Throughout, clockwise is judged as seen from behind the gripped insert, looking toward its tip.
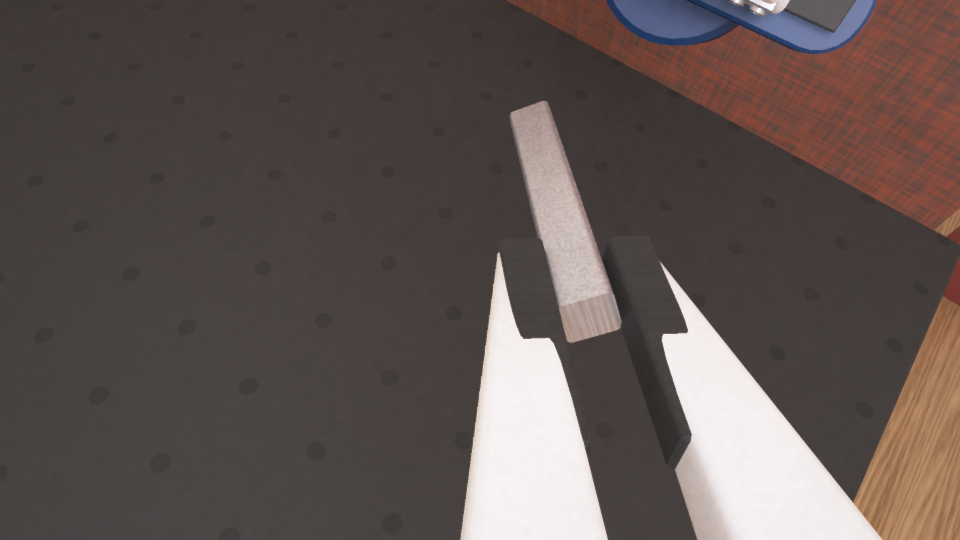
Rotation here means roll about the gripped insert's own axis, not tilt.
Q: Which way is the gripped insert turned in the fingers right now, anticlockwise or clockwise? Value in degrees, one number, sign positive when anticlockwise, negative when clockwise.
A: 22
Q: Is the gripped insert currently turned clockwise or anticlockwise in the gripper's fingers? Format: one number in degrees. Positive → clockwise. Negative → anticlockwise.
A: -22
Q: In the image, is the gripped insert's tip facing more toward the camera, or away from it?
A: away
